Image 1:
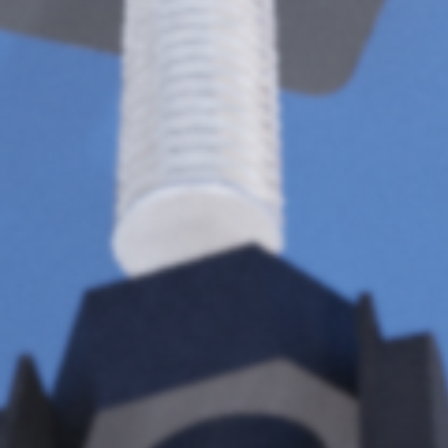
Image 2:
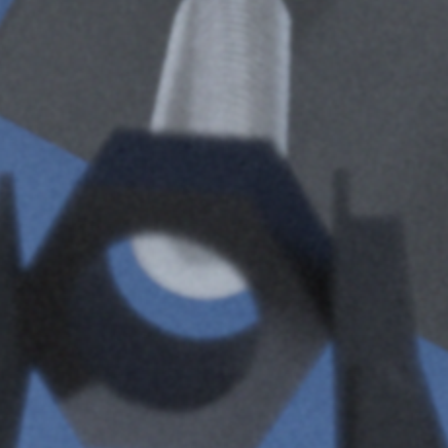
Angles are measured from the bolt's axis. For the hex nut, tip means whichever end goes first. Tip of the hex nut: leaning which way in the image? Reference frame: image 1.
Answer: Left
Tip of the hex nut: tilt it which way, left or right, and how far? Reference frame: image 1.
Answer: 8° to the right
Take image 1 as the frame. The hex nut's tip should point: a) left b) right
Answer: b
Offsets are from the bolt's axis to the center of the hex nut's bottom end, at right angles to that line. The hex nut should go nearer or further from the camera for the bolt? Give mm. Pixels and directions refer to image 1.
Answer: Nearer, 2 mm.
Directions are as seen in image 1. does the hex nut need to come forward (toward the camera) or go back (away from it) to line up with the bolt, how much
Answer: forward, 2 mm
